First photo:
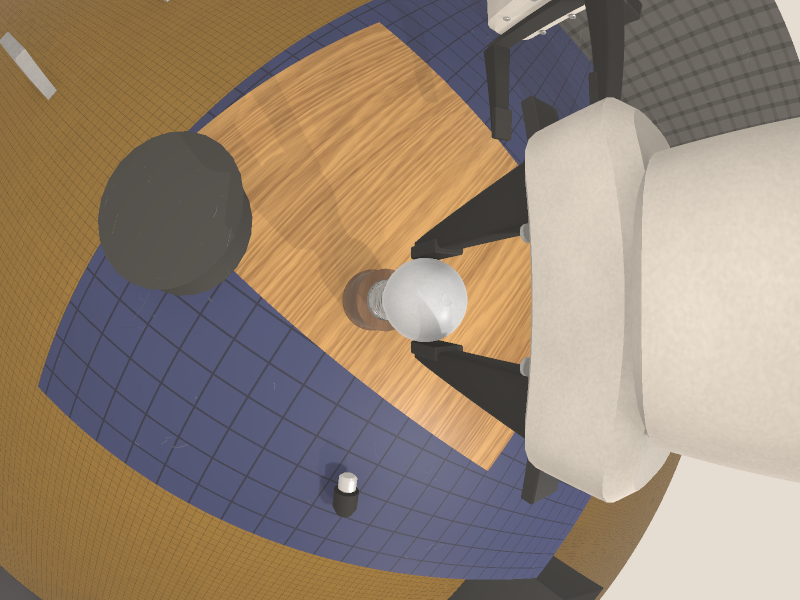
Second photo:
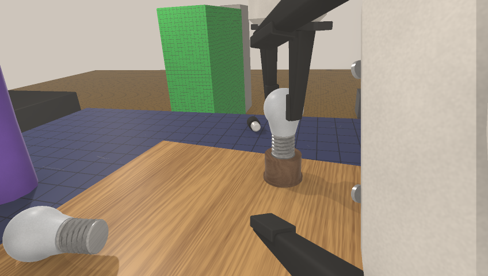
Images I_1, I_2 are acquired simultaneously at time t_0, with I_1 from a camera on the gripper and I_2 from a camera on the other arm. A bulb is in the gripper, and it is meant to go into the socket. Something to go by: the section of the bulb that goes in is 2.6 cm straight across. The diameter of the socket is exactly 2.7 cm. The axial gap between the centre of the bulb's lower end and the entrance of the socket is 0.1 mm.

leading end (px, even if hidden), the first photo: (386, 299)
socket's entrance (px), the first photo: (386, 300)
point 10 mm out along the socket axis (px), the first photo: (392, 300)
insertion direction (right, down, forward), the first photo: [-0.40, 0.00, 0.92]
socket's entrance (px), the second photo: (283, 153)
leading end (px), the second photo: (283, 153)
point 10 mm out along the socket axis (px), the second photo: (283, 145)
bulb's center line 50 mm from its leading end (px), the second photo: (283, 110)
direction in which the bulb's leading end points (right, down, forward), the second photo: [0.05, 0.93, 0.37]
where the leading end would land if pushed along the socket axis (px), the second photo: (283, 153)
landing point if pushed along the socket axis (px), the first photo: (386, 299)
